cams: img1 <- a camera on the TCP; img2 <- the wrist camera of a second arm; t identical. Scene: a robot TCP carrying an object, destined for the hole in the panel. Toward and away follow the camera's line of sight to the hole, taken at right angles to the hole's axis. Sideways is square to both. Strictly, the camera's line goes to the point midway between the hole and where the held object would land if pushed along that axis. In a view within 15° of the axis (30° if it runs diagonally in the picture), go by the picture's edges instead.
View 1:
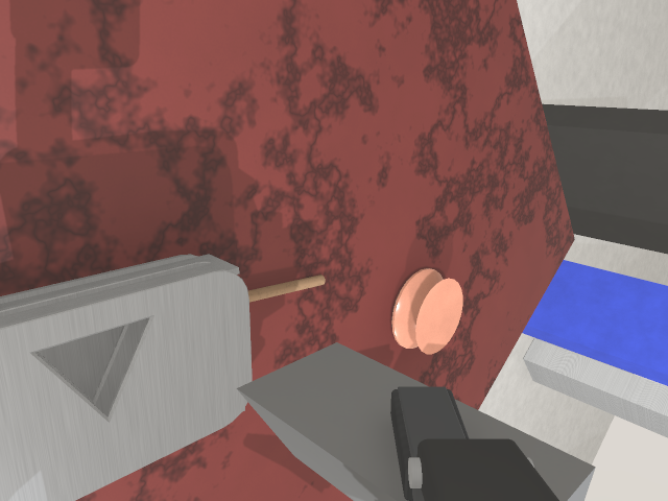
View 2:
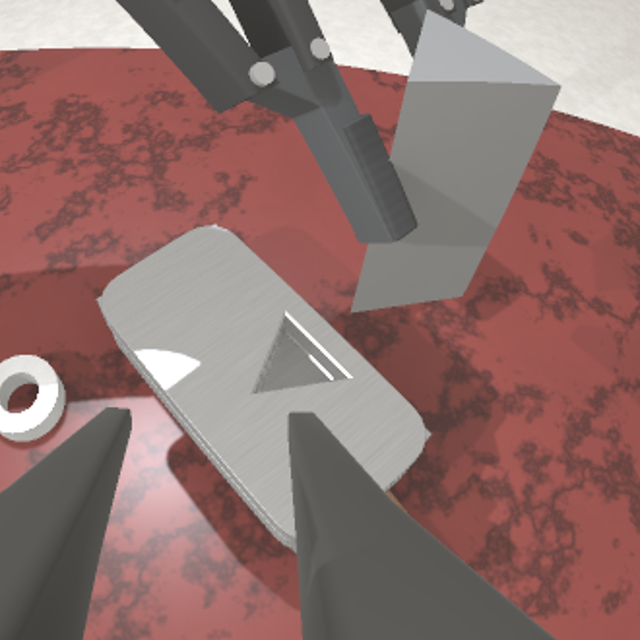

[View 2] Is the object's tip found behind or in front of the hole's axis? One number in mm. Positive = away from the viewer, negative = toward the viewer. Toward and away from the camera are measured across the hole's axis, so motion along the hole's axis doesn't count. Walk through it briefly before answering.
View 2: tip at (397, 276), hole at (296, 359)
View 1: tip at (291, 395), hole at (101, 363)
Let g be the gap along the axis, d the offset away from view 2's camera, and s the offset to the right in view 2
s ≈ 29.5 mm
In view 2 it looks 30.2 mm out along the axis: 0.47 g + 0.88 d - 0.11 s = 30.2
In view 1 it looks 45.6 mm out along the axis: 0.54 g - 0.84 d - 0.06 s = 45.6
Solving: g = 80.2 mm, d = -4.8 mm
Answer: -4.8

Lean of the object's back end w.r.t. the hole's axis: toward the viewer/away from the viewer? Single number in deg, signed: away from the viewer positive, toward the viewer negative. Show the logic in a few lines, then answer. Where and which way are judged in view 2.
Tip at (397, 276)
50 mm back along its center line: (437, 156)
If it were straight, that would be at (435, 158)
The difference has a component of 2.5 px away from the viewer
At about 2.49 px/mm, that's 2.5 / 2.49 = 1.0 mm
Its back end leans asin(1.0 / 50) = 1° that way, so its tip points toward the viewer
Answer: +1

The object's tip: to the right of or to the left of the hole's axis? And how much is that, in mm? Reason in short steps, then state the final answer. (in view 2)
Tip at (397, 276), hole at (296, 359)
Gap along the axis ≈ 80.2 mm
Pushed straight in, it lands at (358, 385)
Its miss has a component of 66.7 px to the right
Scale that way ≈ 2.26 px/mm
Offset = 66.7 / 2.26 = 29.5 mm
Answer: right, 29.5 mm
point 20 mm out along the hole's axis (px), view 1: (123, 385)
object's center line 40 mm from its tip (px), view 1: (393, 460)
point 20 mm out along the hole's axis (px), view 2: (298, 337)
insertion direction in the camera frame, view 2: [0.01, 0.48, 0.88]
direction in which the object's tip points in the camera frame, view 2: [0.00, 0.50, 0.87]
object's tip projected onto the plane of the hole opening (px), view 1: (165, 312)

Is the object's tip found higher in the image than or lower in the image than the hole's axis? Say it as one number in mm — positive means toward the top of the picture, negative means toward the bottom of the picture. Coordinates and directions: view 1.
+29.2

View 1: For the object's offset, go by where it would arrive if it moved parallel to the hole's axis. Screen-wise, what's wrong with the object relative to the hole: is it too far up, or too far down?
It's too far up on the screen.
